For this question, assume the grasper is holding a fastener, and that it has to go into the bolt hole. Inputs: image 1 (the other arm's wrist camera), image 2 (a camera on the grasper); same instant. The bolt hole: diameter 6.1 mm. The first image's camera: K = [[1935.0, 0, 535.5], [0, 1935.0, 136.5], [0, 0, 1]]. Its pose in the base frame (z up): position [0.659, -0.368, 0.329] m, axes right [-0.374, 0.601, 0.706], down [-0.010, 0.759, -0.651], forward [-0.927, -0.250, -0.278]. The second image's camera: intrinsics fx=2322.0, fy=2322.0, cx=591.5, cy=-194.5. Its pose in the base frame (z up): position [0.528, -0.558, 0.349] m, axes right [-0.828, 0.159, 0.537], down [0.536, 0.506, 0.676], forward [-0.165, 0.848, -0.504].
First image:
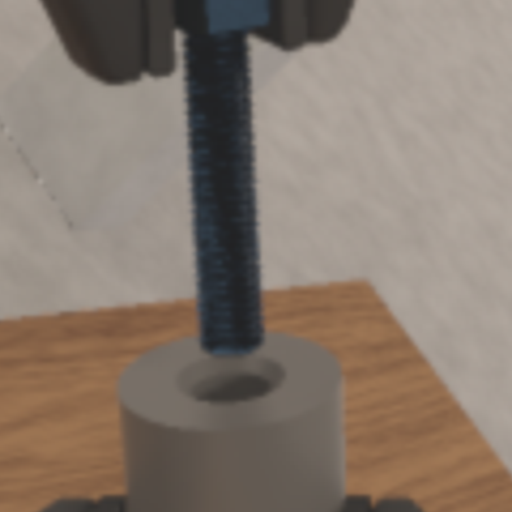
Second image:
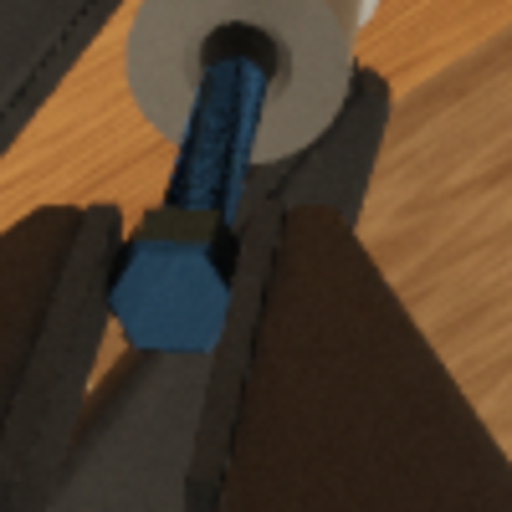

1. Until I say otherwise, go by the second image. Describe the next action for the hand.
It's lined up and straight, so slide it straight in.
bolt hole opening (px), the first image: (230, 377)
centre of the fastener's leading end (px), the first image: (232, 343)
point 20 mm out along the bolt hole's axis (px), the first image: (216, 126)
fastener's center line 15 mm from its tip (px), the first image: (221, 155)
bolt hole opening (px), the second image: (237, 64)
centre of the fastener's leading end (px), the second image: (234, 85)
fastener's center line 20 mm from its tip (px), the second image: (195, 220)
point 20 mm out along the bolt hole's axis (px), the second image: (199, 194)
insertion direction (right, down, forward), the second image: [-0.02, -0.33, 0.94]
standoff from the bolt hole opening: 3 mm
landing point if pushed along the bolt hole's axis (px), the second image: (238, 68)
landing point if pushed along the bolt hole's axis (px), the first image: (233, 378)
